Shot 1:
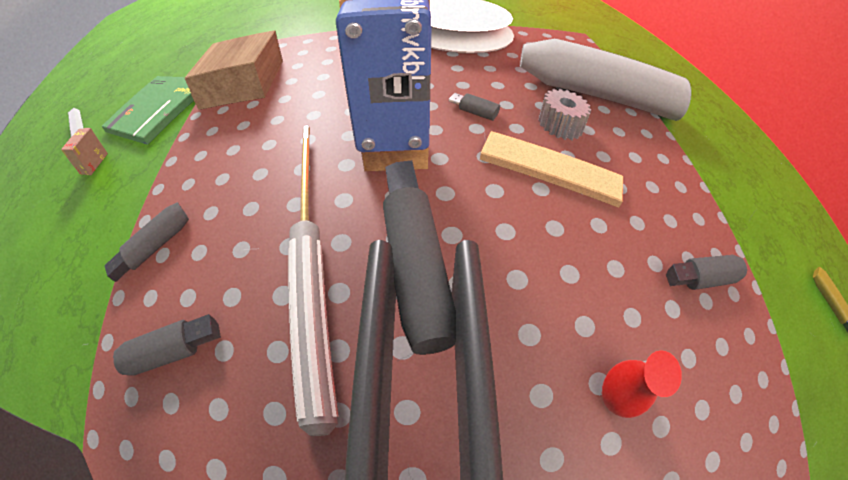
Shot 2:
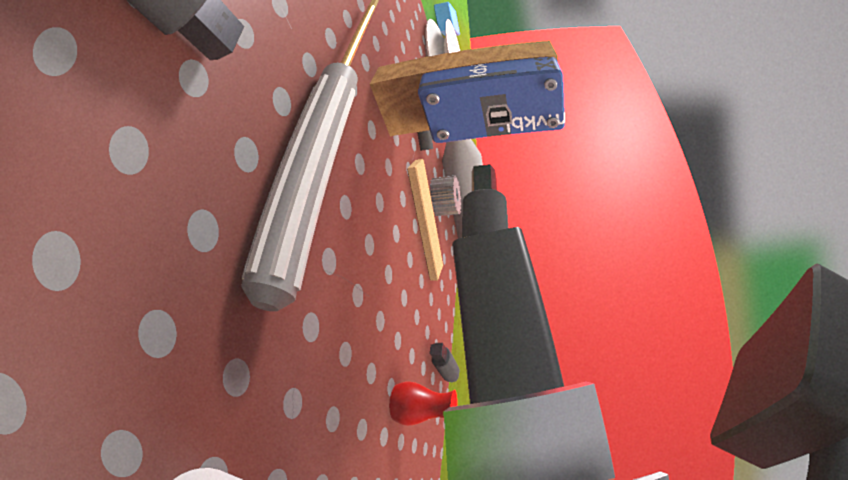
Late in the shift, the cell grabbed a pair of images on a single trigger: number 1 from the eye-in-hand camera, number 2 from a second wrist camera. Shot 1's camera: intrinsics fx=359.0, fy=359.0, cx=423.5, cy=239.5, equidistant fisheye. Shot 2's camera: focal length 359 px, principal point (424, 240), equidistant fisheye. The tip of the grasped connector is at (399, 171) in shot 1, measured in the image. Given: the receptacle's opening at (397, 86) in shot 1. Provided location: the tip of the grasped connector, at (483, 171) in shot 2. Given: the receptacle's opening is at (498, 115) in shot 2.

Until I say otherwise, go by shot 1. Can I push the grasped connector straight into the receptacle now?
Not yet. Tilt the grasped connector's back end 8° left, pivoting on its tip. Move the grasped connector 0.8 mm left and 6.6 mm towards the camera. Then slide it straight in.
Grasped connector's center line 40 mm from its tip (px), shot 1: (425, 305)
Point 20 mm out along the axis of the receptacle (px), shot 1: (396, 122)
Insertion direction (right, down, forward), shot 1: [-0.05, -0.83, 0.56]
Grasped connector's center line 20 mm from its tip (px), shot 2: (485, 221)
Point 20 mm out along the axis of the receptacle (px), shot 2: (501, 144)
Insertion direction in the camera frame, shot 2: [0.12, -0.78, 0.62]
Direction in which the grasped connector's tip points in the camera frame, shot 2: [0.07, -0.86, 0.51]
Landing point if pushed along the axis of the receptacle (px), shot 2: (482, 118)
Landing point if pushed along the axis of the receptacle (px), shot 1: (399, 102)
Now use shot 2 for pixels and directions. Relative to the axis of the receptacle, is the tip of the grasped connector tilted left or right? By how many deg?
Left, 1°
